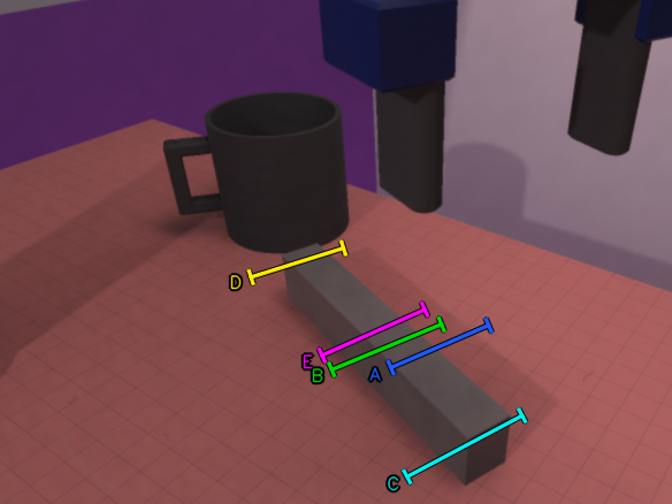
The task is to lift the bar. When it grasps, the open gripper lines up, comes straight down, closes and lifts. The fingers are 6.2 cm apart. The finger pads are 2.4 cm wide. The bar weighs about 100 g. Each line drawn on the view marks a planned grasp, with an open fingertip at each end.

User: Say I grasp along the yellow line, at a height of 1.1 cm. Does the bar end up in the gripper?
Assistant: No.
